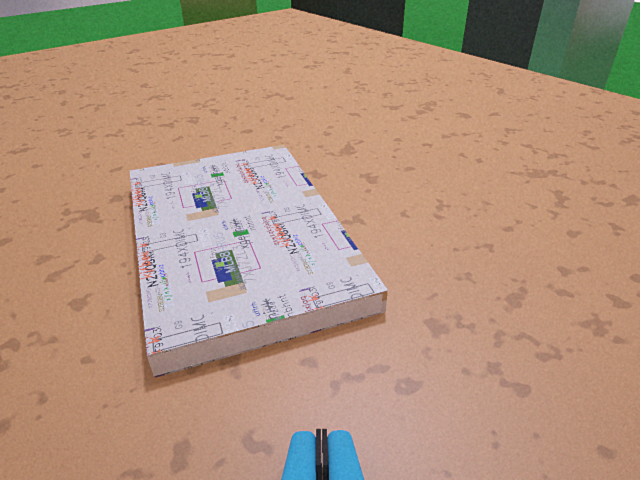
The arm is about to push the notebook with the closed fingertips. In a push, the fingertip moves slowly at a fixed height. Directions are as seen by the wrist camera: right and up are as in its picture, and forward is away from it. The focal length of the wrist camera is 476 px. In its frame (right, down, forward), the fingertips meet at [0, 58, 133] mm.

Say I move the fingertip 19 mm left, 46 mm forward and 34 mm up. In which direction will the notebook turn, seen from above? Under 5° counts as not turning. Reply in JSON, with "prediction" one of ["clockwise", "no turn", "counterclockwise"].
{"prediction": "no turn"}

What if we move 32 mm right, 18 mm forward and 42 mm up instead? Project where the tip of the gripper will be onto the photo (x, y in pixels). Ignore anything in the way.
[424, 290]

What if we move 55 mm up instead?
[321, 250]
